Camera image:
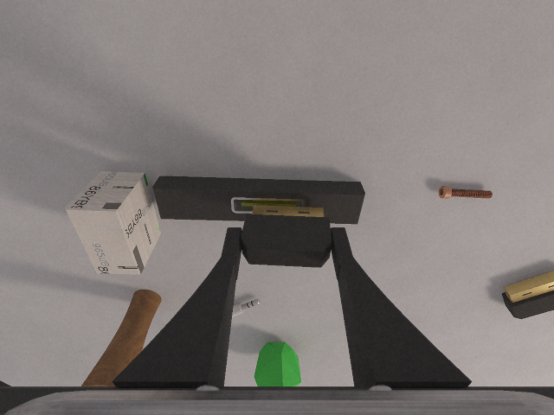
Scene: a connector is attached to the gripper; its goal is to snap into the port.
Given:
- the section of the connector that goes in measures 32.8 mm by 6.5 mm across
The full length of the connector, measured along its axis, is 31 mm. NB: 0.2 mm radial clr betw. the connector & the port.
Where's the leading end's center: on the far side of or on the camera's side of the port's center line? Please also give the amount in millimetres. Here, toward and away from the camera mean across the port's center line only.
Far side, 1 mm

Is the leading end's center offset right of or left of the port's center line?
Right

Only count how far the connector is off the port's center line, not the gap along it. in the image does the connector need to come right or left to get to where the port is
left
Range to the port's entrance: 14.0 cm
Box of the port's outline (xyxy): [233, 199, 303, 212]
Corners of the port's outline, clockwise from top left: (233, 199), (303, 201), (302, 212), (234, 211)
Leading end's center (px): (288, 211)
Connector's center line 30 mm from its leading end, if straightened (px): (290, 257)
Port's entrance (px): (268, 206)

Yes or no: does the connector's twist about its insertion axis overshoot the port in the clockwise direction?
No

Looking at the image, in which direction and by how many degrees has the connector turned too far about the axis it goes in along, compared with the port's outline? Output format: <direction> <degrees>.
counterclockwise 2
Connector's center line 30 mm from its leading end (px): (285, 257)

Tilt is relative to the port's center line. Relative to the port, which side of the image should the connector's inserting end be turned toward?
Left

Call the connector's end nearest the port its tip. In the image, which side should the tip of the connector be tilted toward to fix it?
Left
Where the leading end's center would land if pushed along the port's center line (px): (288, 208)
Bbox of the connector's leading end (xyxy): [253, 204, 323, 218]
